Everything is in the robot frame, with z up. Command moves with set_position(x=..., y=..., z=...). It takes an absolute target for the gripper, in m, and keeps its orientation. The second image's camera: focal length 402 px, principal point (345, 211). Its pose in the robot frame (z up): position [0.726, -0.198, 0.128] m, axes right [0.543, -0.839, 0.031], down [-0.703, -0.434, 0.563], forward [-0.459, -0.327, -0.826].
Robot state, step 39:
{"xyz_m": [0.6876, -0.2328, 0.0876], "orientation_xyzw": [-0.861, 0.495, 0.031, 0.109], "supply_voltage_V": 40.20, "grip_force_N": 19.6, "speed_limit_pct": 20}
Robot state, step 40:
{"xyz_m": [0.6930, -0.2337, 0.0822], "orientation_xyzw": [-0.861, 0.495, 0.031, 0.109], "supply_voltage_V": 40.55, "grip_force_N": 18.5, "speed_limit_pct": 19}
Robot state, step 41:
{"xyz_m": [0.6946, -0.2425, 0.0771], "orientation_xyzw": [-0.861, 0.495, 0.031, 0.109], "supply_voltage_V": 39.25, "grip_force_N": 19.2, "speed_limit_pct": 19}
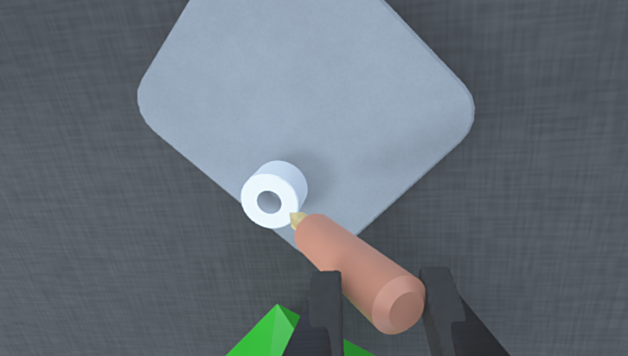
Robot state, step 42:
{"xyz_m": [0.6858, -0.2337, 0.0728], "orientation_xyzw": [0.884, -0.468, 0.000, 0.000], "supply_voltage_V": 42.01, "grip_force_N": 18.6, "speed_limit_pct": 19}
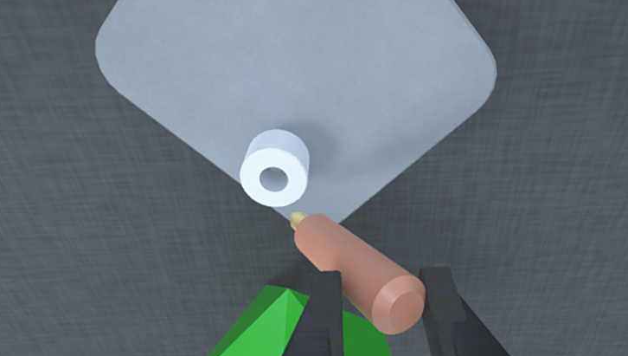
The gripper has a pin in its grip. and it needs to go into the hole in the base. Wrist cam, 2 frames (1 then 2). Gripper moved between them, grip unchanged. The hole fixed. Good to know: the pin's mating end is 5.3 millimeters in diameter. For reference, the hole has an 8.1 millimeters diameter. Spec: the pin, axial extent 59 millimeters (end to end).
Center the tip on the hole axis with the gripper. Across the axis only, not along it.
set_position(x=0.6931, y=-0.2245, z=0.0728)
